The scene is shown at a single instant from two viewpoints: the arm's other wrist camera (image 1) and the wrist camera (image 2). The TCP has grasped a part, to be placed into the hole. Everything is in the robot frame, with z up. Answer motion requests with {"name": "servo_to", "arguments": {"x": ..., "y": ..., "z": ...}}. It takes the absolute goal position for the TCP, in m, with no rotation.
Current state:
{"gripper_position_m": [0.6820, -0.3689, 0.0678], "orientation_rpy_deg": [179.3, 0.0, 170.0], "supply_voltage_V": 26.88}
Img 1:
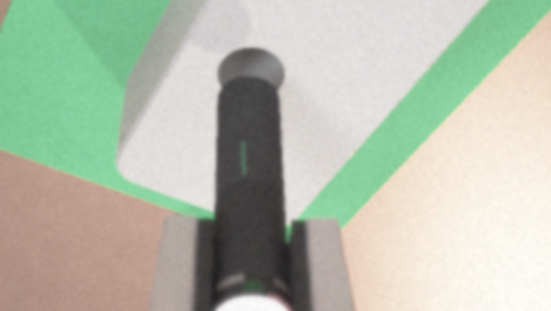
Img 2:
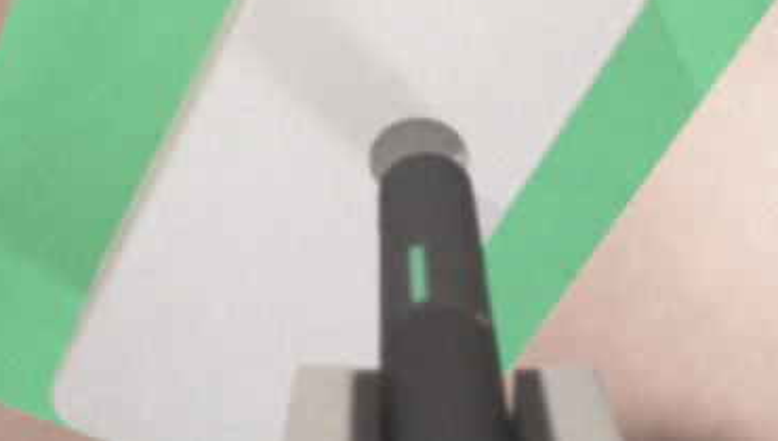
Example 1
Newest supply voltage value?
26.88 V
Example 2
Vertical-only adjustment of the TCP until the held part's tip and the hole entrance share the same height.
{"name": "servo_to", "arguments": {"x": 0.6820, "y": -0.3689, "z": 0.0616}}
